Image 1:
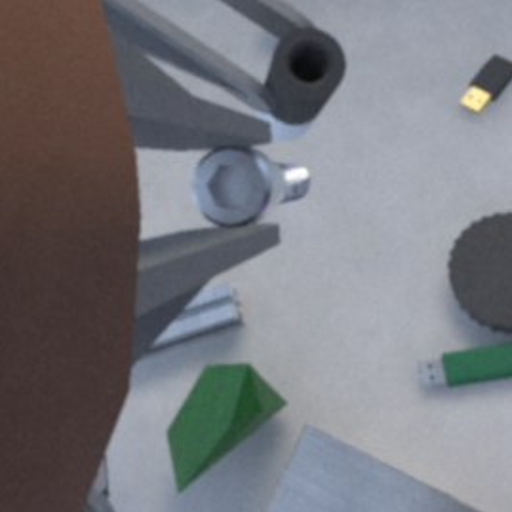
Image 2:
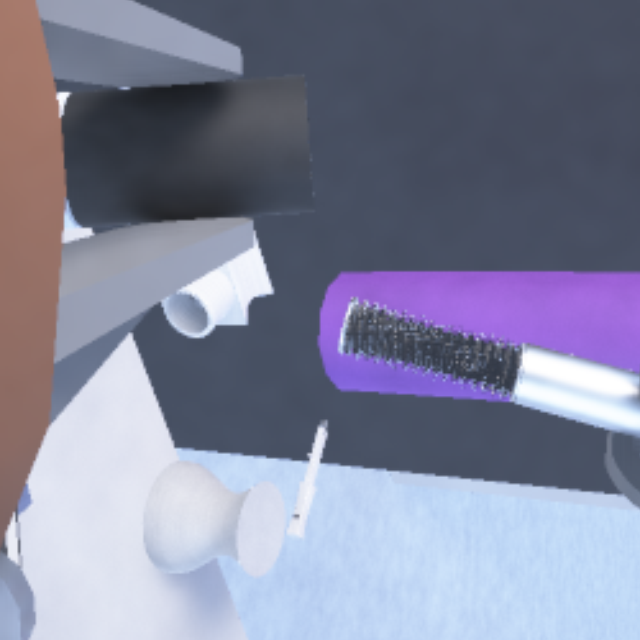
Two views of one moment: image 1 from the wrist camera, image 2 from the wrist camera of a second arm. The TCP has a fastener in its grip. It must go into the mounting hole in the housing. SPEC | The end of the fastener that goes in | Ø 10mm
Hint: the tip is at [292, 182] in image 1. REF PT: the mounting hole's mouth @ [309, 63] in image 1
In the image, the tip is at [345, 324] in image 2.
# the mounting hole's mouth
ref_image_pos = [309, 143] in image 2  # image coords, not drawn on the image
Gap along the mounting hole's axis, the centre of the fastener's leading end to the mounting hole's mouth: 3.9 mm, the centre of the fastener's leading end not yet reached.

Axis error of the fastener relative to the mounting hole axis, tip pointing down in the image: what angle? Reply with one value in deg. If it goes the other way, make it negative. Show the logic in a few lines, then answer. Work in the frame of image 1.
Tip at [292, 182]
50 mm back along its center line: [239, 186]
If it were straight, that would be at [322, 150]
The difference has a component of 34.5 px down in the image
At about 5.15 px/mm, that's 34.5 / 5.15 = 6.7 mm
Its rear end leans asin(6.7 / 50) = 8° that way, so its tip points up in the image
Answer: -8
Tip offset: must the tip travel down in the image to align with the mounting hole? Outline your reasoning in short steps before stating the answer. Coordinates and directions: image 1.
Tip at [292, 182], mounting hole at [309, 63]
Gap along the axis ≈ 3.9 mm
Pushed straight in, it lands at [290, 184]
Its miss has a component of 121.2 px down in the image
Scale that way ≈ 3.61 px/mm
Offset = 121.2 / 3.61 = 33.6 mm
Answer: no
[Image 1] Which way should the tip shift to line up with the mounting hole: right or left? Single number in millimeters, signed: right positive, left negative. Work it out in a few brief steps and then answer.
Tip at [292, 182], mounting hole at [309, 63]
Gap along the axis ≈ 3.9 mm
Pushed straight in, it lands at [290, 184]
Its miss has a component of 19.4 px left
Scale that way ≈ 3.67 px/mm
Offset = 19.4 / 3.67 = 5.3 mm
Answer: +5.3
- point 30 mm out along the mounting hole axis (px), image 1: [327, 25]
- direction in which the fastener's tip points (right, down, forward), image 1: [0.21, 0.00, 0.98]
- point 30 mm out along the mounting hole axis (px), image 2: [511, 129]
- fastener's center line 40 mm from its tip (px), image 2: [591, 392]
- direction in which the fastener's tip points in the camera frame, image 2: [-0.95, -0.23, 0.21]
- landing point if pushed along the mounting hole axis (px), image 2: [322, 326]
